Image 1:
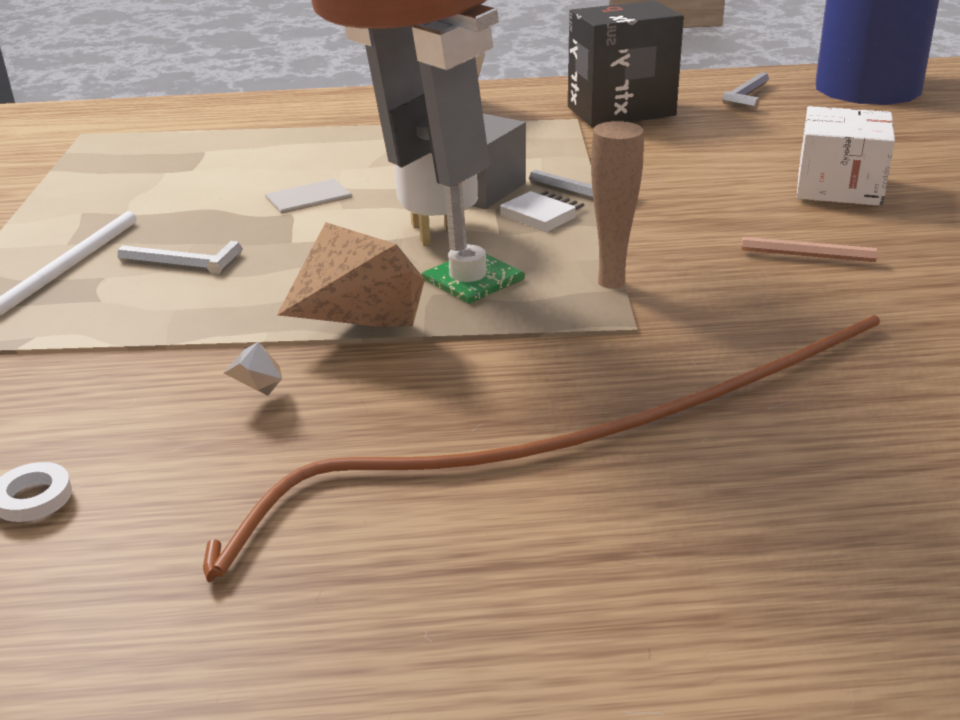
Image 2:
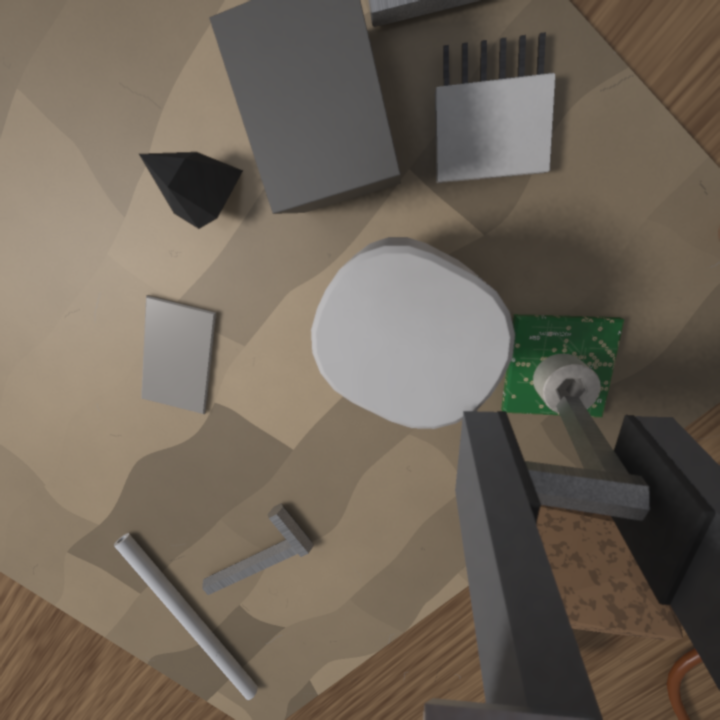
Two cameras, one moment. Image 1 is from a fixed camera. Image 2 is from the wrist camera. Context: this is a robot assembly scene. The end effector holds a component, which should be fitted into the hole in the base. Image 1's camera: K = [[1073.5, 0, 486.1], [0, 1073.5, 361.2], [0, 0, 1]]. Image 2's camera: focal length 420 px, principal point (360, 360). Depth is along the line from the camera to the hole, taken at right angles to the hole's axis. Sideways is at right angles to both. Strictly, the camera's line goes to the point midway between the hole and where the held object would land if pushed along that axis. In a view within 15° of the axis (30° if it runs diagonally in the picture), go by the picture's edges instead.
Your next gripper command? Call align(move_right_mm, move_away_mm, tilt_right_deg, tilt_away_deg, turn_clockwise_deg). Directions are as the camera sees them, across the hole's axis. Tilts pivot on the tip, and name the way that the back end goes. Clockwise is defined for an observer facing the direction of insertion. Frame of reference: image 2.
align(3.7, -2.4, 4, 13, 1)

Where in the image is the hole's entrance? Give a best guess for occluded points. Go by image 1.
(467, 252)

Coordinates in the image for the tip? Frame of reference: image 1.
(458, 249)

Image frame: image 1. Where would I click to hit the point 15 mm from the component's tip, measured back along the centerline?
(455, 217)

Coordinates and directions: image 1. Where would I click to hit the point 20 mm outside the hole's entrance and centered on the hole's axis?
(465, 212)

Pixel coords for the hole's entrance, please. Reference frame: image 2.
(571, 390)

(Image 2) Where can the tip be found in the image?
(569, 406)

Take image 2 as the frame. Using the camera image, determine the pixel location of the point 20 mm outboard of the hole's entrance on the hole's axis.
(599, 420)

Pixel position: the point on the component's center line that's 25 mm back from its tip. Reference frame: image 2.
(586, 437)

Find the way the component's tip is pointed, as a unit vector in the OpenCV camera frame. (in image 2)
[0.29, -0.22, 0.93]

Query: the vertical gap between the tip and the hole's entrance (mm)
2.8

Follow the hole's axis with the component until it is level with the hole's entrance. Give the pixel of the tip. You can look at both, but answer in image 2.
(566, 402)

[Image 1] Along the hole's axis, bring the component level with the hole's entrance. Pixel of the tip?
(458, 254)

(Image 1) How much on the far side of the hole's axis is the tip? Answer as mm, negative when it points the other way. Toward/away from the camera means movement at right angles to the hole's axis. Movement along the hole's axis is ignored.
-2.0

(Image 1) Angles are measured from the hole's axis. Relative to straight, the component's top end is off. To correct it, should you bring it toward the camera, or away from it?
toward
